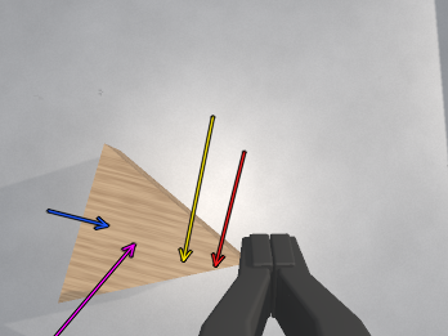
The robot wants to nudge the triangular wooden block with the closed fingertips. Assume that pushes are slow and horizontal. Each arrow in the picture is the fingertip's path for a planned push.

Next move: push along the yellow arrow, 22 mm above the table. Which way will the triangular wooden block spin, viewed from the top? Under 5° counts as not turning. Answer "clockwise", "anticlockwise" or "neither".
clockwise
